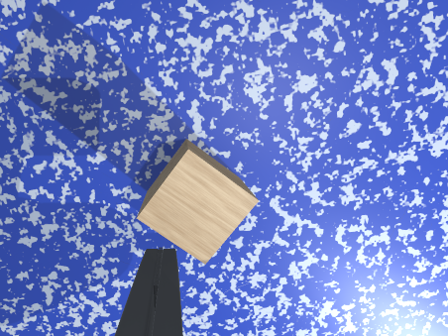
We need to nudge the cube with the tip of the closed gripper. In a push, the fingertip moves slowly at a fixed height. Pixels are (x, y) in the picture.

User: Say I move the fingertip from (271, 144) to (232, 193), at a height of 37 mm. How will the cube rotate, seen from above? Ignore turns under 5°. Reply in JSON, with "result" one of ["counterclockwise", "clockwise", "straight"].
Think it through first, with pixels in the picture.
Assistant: In the picture, it goes mostly down.
The center of mass is at (195, 195). Projected to the push's height, it's at (196, 204).
The push's line passes right of the center of mass.
Pushing down, right of the center of mass, turns it clockwise.
Answer: {"result": "clockwise"}
